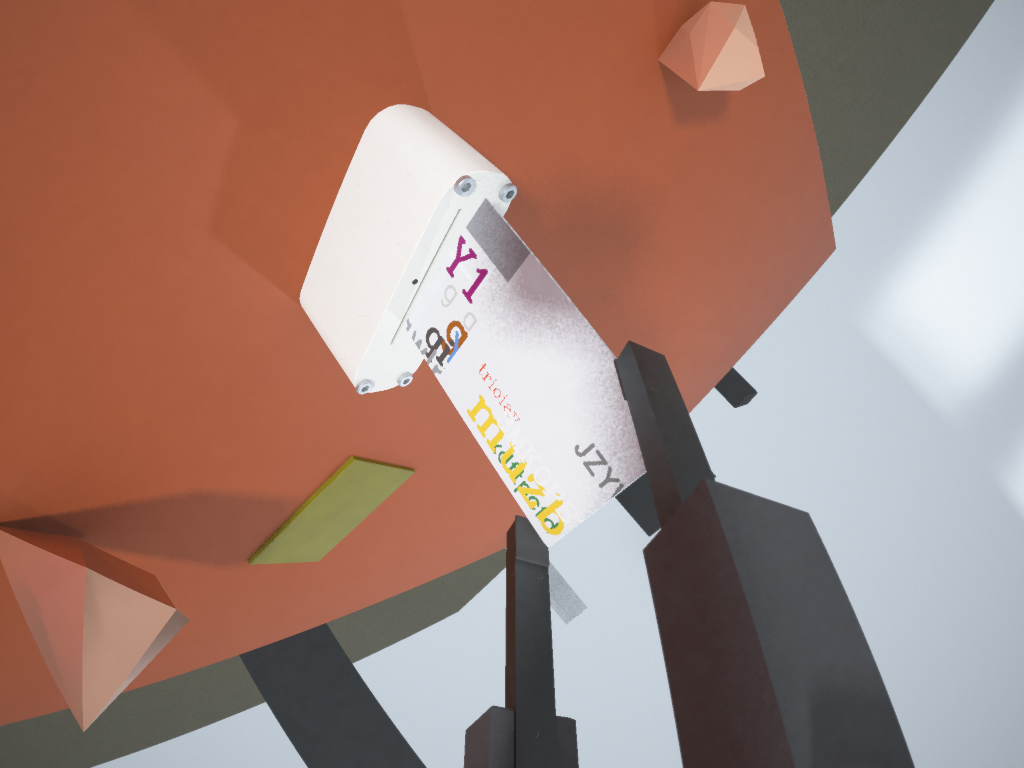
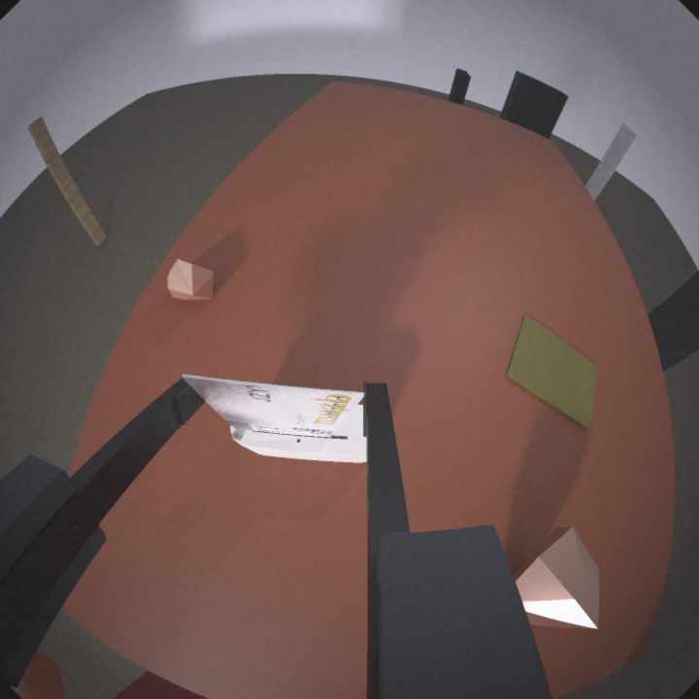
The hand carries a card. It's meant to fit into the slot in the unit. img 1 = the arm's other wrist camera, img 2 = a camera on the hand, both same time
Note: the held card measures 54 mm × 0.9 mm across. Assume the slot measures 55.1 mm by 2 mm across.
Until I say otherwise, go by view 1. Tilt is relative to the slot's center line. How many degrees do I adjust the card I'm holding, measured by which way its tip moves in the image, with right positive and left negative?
-6°
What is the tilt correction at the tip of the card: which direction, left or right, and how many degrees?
Left, 6°
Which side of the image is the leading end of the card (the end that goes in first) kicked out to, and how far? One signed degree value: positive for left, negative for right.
-6°
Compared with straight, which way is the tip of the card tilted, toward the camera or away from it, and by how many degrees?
Toward the camera, 3°
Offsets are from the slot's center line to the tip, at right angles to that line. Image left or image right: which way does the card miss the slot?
Image right
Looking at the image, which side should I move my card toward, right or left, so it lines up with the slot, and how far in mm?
Left, 7.4 mm
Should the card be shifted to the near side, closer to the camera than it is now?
No
